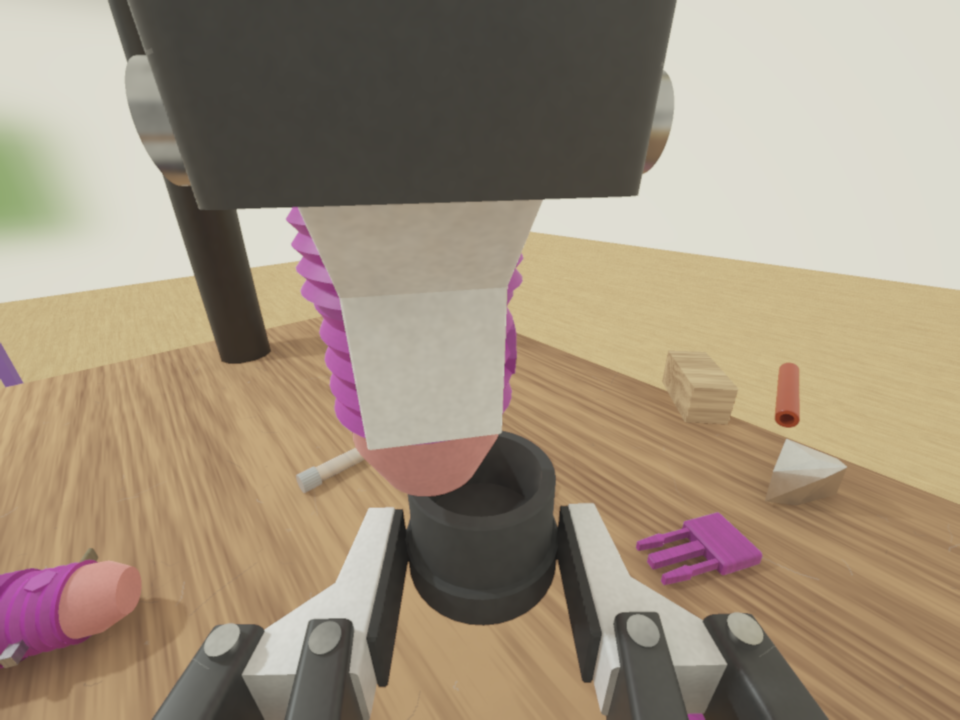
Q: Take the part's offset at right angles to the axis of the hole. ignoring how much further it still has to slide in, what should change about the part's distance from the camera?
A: make it farther
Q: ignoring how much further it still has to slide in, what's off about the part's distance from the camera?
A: it's too close
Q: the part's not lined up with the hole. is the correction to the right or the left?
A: to the right
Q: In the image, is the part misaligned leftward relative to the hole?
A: Yes
